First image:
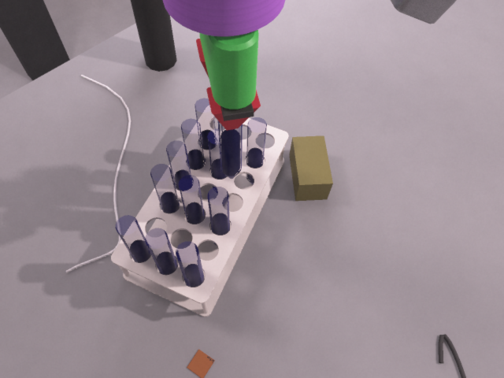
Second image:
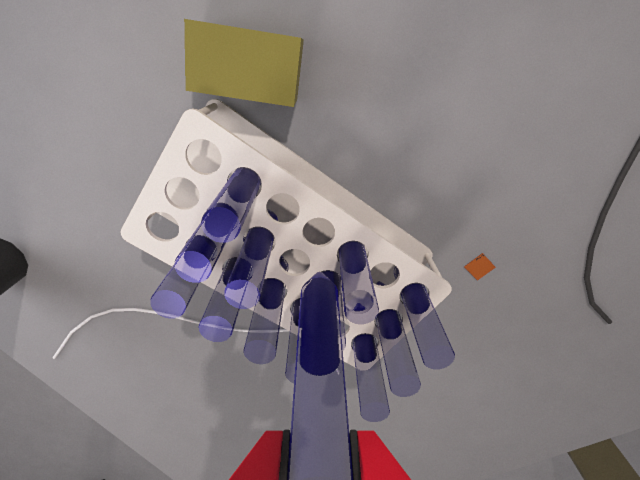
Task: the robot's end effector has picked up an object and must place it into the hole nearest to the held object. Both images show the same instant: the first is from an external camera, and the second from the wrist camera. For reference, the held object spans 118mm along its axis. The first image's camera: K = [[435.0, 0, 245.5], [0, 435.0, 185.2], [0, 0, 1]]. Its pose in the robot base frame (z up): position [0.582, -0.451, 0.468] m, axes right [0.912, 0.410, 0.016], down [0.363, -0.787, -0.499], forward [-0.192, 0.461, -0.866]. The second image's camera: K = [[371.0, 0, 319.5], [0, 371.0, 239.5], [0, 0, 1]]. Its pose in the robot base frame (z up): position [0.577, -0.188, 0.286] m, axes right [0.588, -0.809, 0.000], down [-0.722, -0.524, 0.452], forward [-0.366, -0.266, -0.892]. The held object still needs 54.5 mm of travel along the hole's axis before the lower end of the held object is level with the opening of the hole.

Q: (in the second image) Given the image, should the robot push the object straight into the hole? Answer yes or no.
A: Yes. It's lined up and straight, so guide it straight in.
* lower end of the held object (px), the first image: [231, 176]
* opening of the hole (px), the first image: [232, 202]
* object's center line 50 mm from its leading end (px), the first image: [230, 147]
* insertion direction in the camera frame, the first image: [-0.02, 0.50, 0.87]
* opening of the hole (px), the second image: [318, 232]
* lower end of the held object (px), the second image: [319, 275]
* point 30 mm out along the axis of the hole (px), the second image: [318, 253]
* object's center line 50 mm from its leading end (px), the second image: [319, 335]
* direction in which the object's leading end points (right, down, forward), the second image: [0.00, -0.45, 0.89]
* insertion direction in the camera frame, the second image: [0.00, -0.45, 0.89]
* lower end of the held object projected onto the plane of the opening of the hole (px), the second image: [319, 233]
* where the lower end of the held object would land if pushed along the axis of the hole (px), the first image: [232, 202]
